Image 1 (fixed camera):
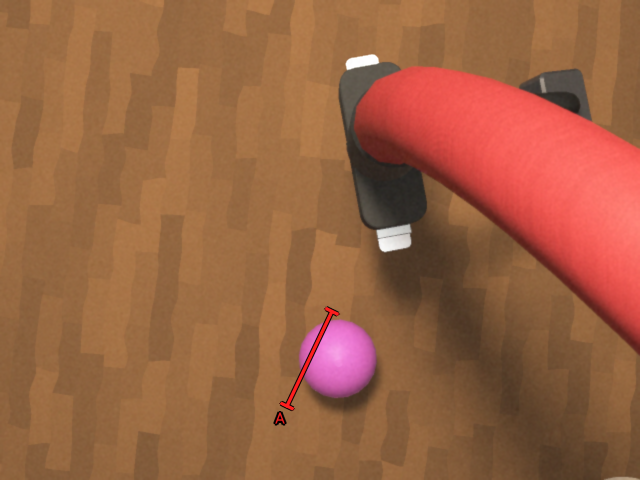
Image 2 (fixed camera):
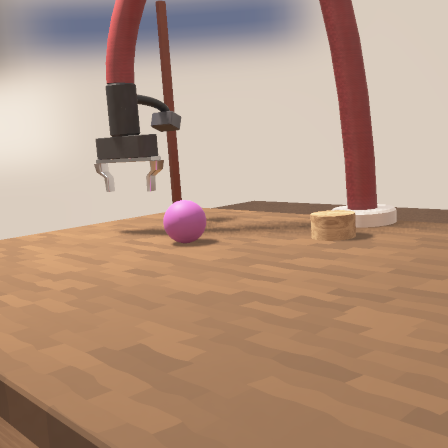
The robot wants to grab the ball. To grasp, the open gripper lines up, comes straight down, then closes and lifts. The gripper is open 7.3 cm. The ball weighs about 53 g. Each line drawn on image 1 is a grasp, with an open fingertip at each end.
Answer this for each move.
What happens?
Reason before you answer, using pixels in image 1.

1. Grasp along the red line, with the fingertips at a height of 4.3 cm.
Open fingertips: (287, 406) and (331, 311)
Way in: clear.
The fingers overlap it by 1.0 cm from their tips.
They meet a corner or a slope.
That's too steep for friction to hold.
Answer: It slips out of the fingers as they lift.
